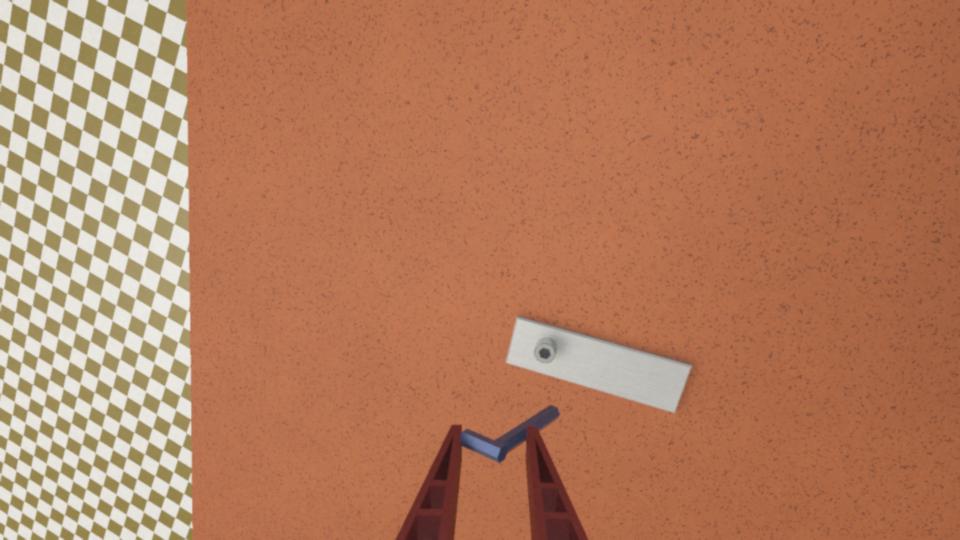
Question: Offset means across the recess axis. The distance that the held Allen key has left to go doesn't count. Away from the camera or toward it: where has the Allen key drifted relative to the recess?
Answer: Toward it
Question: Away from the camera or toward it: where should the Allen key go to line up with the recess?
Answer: Away from it
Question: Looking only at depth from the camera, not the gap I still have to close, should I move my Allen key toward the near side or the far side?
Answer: Toward the far side.
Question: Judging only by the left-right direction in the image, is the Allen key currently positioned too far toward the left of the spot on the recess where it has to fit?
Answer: No
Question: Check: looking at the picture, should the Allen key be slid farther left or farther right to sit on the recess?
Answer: Farther left
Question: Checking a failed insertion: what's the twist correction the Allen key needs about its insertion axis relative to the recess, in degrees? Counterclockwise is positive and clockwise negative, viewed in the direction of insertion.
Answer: -11°
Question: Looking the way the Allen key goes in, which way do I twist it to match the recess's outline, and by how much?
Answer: Clockwise, 11°
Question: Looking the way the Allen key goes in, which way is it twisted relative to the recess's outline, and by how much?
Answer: Counterclockwise, 11°
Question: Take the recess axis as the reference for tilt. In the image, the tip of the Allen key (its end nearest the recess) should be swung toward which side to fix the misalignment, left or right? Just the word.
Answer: left
